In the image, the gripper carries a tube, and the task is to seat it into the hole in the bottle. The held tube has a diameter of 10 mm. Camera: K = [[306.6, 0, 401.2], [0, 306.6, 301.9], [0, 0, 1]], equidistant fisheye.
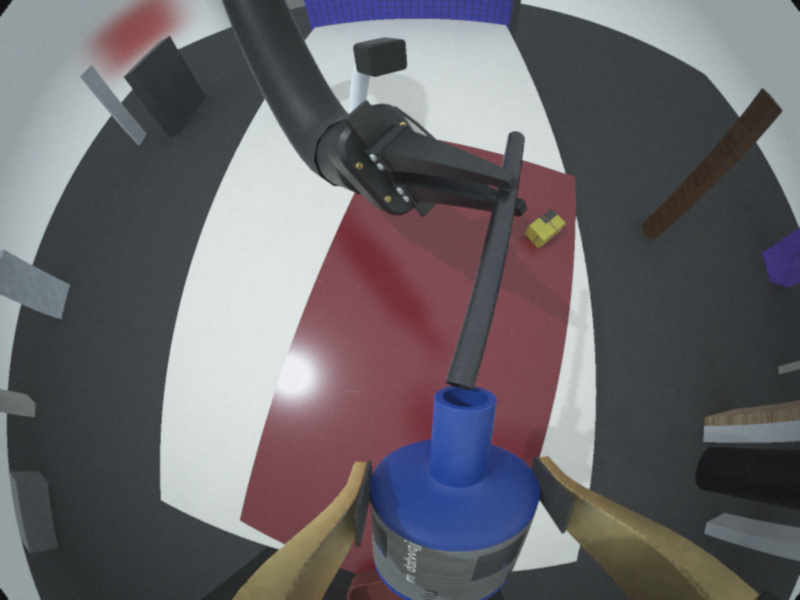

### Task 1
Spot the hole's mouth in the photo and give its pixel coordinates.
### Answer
[465, 396]

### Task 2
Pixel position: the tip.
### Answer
[459, 386]

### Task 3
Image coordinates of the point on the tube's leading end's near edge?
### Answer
[461, 384]

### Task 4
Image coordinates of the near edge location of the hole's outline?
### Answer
[465, 406]

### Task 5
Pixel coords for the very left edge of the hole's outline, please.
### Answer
[442, 395]

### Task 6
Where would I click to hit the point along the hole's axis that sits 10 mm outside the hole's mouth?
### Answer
[468, 368]

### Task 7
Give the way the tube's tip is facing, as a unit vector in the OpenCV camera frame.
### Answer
[-0.33, 0.88, -0.34]

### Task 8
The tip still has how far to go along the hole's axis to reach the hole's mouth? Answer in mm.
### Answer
3 mm

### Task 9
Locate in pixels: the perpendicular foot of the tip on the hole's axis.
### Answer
[466, 388]

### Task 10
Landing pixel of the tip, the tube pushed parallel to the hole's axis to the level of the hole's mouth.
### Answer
[458, 393]

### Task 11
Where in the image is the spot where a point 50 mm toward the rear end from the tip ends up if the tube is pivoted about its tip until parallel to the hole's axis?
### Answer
[465, 233]

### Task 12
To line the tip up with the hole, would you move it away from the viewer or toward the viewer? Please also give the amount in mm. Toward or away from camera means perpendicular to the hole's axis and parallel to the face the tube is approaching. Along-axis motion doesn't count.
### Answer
toward, 2 mm

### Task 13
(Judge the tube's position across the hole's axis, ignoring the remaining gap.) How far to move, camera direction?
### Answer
2 mm toward the camera.

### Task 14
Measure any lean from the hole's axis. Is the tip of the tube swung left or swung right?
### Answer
It's swung left.

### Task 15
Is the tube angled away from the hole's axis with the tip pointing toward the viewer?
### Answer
yes

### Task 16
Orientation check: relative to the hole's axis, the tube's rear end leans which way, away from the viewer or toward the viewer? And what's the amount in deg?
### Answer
away, 31 degrees
